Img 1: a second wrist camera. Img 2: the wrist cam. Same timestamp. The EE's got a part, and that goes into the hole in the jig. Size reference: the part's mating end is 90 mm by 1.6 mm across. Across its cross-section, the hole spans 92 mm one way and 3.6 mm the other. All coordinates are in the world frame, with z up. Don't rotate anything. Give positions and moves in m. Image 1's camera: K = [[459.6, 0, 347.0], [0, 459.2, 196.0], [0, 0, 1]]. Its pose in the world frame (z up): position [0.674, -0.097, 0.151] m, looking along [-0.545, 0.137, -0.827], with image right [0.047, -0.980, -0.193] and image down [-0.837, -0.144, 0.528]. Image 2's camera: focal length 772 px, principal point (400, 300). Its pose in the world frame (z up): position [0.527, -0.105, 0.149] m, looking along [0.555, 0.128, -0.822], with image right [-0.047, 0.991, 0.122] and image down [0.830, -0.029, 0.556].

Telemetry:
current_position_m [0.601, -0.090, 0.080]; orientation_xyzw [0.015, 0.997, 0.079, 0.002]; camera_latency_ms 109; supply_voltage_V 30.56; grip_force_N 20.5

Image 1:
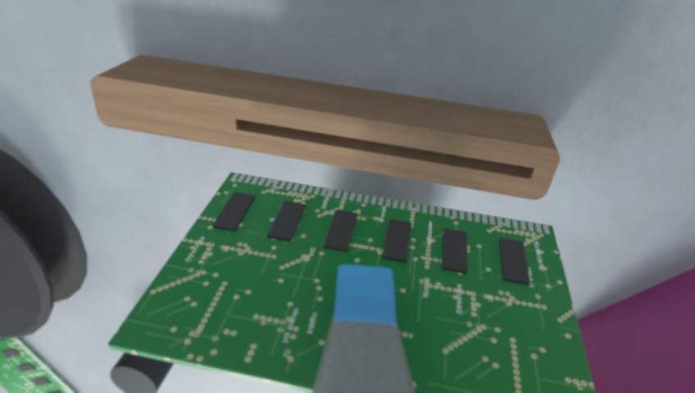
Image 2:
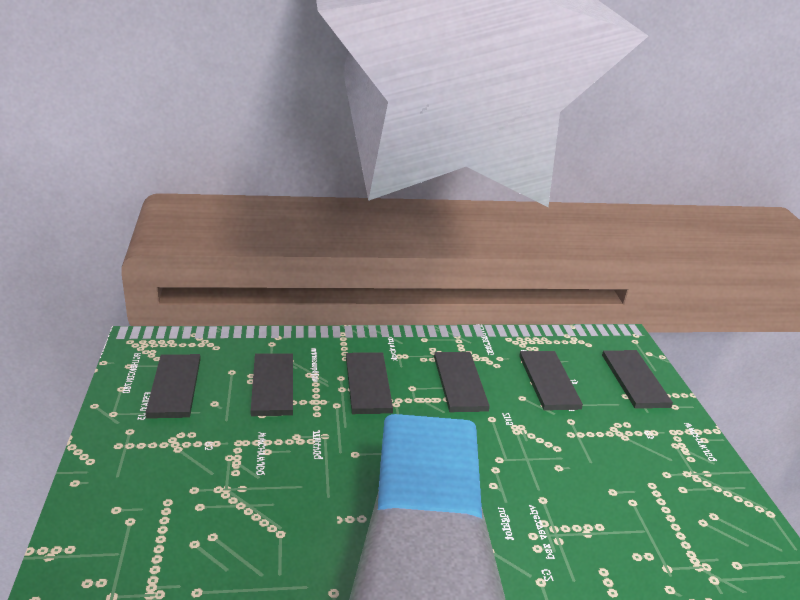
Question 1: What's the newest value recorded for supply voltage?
30.56 V

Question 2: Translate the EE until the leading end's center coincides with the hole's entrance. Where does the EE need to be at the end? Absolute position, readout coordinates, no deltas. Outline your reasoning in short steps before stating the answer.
Now at [0.601, -0.090, 0.080]
Move by [0.006, 0.005, -0.019]
x: 0.601 + 0.006 = 0.607
y: -0.090 + 0.005 = -0.085
z: 0.080 - 0.019 = 0.061
So: [0.607, -0.085, 0.061]
